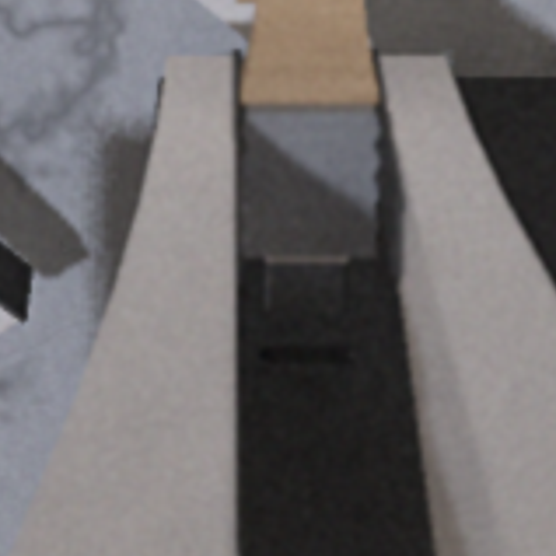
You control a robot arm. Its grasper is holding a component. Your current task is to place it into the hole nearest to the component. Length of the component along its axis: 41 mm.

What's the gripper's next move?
It's lined up and straight, so guide it straight in.
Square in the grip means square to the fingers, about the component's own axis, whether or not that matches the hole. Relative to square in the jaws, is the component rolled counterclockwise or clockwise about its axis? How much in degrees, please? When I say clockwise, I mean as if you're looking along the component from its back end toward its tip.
0 deg
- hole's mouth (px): x=305, y=354
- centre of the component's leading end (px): x=306, y=309
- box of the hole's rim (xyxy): [259, 344, 352, 364]
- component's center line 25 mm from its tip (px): x=309, y=46
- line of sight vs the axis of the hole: 51 deg
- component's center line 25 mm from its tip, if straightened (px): x=309, y=46
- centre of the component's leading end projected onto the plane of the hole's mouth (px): x=305, y=354
